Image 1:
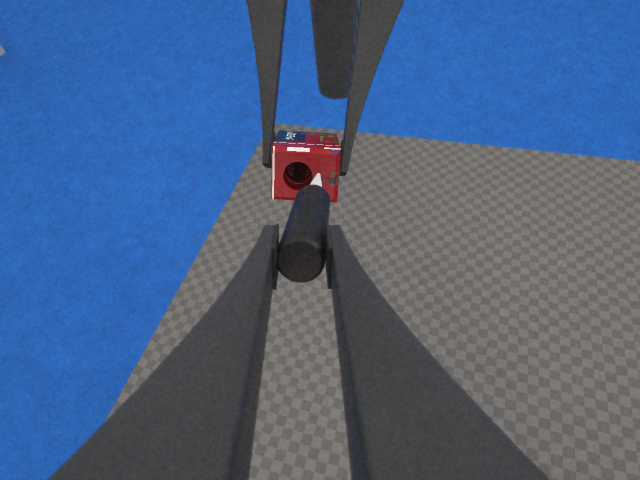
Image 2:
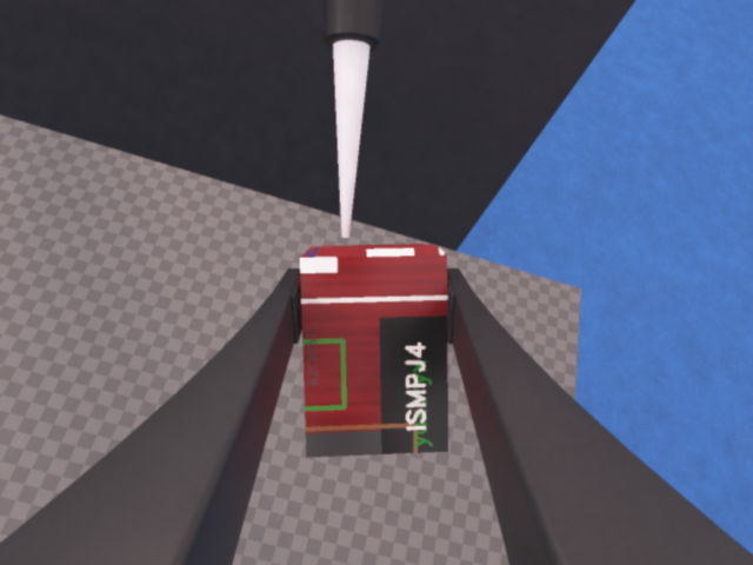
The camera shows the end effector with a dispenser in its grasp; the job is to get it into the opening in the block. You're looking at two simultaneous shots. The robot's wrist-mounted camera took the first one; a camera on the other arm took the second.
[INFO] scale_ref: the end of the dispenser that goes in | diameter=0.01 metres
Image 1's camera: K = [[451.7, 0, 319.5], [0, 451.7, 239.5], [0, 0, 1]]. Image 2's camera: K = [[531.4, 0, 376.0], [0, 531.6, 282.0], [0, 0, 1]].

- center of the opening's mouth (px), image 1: x=297, y=176
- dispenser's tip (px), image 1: x=318, y=174
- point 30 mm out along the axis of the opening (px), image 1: x=295, y=191
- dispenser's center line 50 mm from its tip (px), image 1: x=313, y=199
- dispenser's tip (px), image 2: x=345, y=237
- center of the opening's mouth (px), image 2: x=385, y=245
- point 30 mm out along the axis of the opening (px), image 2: x=383, y=140
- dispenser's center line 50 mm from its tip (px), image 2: x=351, y=54
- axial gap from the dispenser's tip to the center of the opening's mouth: 0.0025 m
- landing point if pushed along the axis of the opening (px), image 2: x=345, y=246
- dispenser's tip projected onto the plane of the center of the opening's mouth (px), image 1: x=318, y=173
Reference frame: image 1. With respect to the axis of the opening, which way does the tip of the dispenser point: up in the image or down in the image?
down
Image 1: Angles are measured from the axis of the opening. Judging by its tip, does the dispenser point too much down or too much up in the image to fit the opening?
down
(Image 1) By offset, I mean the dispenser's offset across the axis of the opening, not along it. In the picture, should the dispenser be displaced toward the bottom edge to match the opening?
Yes
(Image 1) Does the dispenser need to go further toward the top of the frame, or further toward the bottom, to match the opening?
Further toward the bottom
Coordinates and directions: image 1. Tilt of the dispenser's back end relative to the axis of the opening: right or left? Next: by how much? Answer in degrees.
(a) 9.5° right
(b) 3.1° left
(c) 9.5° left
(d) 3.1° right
b
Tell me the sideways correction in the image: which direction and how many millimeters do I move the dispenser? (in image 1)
Left, 11.6 mm
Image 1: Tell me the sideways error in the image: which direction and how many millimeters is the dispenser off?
Right, 11.6 mm
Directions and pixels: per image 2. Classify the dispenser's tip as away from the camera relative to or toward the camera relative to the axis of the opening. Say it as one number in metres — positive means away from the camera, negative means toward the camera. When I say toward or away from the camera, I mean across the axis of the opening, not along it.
-0.0026
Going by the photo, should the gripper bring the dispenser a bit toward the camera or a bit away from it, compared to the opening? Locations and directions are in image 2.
A bit away from the camera, 2.6 mm.
